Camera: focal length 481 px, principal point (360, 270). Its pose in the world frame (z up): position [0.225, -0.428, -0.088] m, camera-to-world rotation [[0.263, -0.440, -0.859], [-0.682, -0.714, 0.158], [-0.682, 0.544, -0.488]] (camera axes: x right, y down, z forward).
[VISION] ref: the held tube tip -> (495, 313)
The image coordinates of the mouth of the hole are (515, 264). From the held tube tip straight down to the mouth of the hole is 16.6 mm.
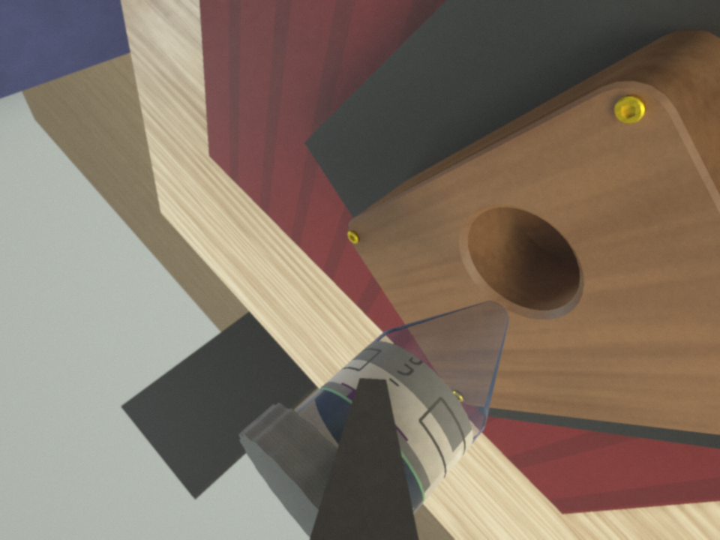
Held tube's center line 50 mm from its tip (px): (341, 472)
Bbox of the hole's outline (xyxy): [464, 210, 576, 314]
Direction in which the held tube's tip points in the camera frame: [0.70, -0.54, 0.48]
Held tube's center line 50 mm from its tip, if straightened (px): (344, 476)
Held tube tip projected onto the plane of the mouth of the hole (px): (532, 273)

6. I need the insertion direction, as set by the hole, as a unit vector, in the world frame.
[0.00, 0.00, -1.00]

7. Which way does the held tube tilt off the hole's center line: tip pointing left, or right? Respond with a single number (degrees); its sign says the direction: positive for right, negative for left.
1

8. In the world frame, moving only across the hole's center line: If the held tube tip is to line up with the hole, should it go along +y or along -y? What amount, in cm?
+y, 0.43 cm

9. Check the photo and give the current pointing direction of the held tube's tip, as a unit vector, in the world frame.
[0.01, -0.02, -1.00]

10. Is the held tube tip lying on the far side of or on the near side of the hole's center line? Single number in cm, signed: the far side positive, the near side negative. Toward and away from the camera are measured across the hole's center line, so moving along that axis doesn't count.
-0.14
